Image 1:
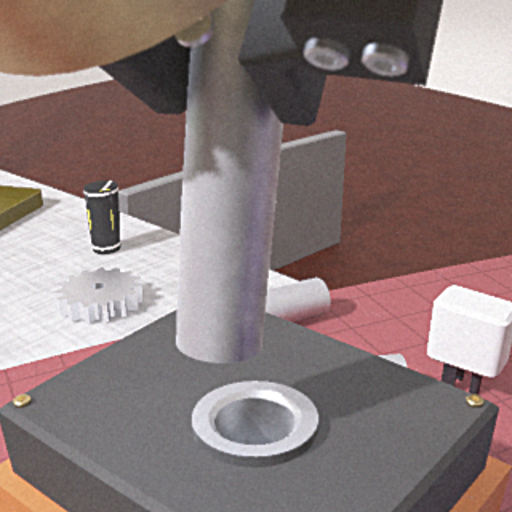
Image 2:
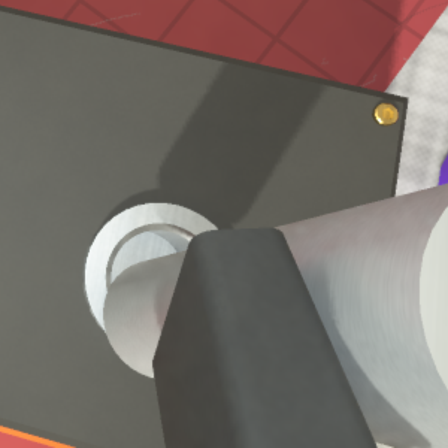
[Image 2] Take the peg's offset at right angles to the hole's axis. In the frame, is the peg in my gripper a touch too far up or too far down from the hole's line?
down
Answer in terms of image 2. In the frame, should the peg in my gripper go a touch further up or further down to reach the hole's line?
up
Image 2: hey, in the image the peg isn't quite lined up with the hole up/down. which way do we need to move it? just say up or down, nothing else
up
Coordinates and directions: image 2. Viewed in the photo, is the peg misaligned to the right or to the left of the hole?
Left
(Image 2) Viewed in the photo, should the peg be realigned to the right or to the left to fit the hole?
Right
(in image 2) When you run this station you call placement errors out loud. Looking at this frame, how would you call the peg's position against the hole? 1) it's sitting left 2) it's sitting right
1
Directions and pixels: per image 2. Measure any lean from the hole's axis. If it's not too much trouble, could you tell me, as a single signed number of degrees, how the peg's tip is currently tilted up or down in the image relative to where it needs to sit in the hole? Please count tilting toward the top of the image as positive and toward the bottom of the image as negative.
-6°
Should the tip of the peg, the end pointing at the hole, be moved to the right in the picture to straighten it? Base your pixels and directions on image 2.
Yes
